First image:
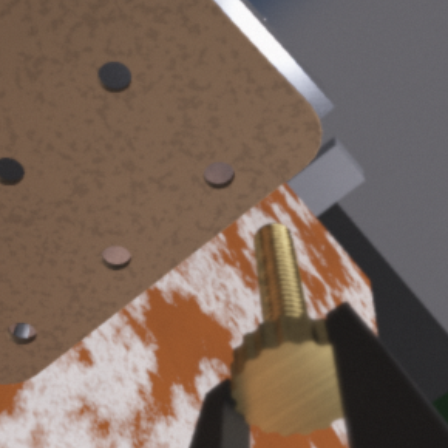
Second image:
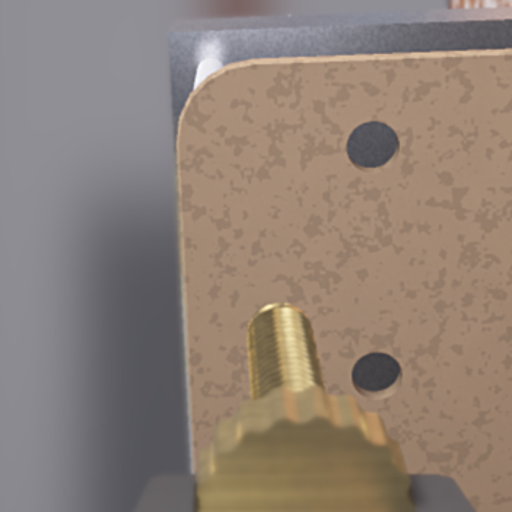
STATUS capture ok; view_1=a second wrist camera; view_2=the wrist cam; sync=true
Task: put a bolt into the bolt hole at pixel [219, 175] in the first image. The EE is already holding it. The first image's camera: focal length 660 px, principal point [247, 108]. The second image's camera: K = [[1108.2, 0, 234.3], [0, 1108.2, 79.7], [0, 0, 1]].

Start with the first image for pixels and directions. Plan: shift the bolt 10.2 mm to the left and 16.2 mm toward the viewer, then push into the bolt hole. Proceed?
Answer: Not yet. That move goes the wrong way. Shift the bolt 10.2 mm to the left and 16.2 mm away from the viewer. Then push it straight in.
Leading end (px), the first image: [272, 238]
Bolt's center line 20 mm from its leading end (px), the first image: [284, 309]
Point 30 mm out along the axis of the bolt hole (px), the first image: [225, 239]
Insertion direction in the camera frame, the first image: [-0.09, -0.42, 0.90]
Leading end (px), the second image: [279, 332]
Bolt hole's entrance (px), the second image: [373, 147]
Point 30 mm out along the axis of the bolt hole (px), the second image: [398, 202]
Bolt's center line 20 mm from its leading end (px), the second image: [291, 417]
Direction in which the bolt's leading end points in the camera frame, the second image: [-0.02, -0.21, 0.98]
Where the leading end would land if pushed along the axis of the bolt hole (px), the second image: [268, 196]
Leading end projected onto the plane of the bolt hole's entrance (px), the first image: [247, 118]

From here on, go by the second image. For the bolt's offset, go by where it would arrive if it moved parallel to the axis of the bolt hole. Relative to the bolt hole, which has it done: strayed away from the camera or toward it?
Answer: away

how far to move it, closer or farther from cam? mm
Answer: closer, 3.9 mm
